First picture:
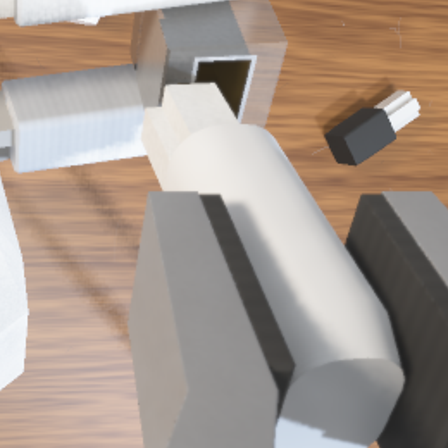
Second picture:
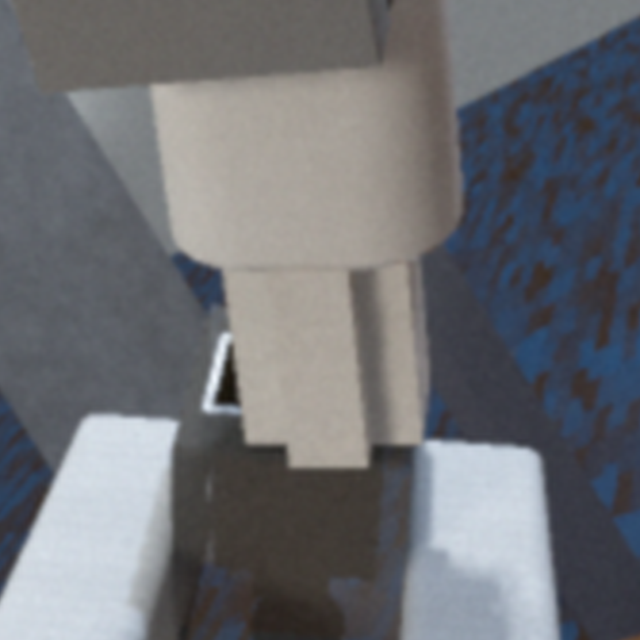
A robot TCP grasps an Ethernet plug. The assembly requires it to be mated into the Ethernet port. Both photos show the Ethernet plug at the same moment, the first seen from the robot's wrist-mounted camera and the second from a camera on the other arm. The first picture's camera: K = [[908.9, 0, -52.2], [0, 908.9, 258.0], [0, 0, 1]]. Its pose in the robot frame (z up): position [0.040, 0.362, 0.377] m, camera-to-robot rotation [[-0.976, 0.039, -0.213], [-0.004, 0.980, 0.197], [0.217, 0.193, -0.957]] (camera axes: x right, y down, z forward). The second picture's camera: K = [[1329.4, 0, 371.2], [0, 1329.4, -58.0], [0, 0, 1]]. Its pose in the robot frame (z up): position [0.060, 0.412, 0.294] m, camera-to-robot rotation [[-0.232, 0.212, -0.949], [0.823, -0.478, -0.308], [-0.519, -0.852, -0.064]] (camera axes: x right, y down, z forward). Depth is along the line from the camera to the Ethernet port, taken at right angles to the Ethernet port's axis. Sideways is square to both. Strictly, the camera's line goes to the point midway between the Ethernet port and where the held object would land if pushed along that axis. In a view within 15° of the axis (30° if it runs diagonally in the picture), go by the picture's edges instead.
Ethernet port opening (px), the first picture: (217, 96)
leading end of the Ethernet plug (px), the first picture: (182, 121)
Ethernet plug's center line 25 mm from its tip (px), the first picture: (241, 235)
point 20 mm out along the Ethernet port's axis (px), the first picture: (252, 200)
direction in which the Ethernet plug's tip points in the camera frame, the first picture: [-0.08, -0.64, 0.76]
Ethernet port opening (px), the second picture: (303, 378)
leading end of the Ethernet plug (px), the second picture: (340, 413)
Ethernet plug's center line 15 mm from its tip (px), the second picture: (319, 216)
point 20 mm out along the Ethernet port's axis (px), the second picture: (308, 133)
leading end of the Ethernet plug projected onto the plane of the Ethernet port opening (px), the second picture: (340, 426)
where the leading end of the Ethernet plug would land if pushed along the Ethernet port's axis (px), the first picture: (181, 116)
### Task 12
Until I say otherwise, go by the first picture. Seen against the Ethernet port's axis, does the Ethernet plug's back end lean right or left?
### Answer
right
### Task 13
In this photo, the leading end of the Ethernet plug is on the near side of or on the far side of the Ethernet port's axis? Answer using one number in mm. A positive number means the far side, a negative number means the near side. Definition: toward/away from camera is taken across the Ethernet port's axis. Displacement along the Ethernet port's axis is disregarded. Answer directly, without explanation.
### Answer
1.2
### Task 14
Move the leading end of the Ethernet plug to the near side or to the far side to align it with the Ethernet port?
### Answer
near side
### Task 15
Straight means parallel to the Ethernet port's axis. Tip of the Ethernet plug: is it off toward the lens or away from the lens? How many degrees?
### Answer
Away from the lens, 5°
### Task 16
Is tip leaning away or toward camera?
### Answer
away
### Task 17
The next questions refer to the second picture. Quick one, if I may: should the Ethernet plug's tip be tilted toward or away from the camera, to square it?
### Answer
Away
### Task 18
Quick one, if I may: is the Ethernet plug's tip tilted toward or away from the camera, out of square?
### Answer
Toward
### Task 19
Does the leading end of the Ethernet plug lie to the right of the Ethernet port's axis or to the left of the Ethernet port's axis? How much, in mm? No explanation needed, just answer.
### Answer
2.7 mm right
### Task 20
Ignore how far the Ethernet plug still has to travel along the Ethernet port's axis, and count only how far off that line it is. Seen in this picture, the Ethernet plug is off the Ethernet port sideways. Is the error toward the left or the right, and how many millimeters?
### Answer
Toward the right, 2.7 mm
